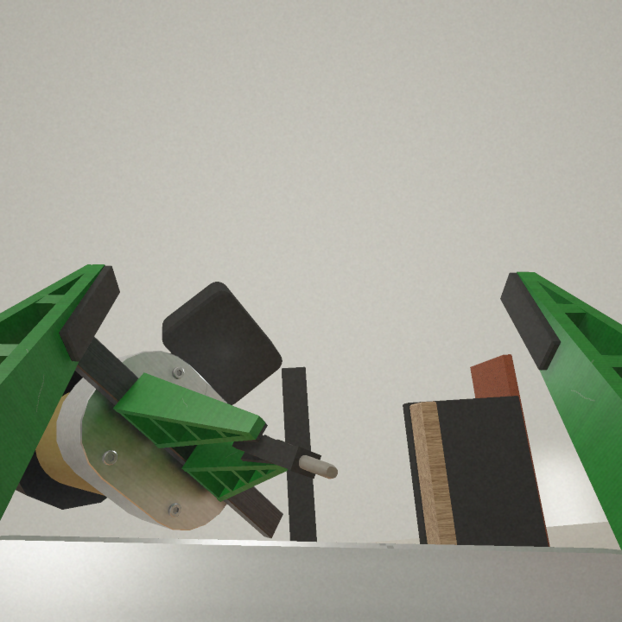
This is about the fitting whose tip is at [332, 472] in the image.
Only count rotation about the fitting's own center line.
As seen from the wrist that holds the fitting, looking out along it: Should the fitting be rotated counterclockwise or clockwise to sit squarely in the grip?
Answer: Counterclockwise
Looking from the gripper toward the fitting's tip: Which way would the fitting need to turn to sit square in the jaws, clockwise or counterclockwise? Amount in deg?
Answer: 19.9 degrees counterclockwise
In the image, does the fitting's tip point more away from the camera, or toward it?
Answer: Toward
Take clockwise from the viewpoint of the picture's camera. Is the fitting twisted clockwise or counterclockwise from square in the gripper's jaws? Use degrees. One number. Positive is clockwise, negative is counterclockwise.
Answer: -19.9
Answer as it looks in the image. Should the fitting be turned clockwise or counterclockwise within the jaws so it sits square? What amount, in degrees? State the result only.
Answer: 19.9 degrees clockwise
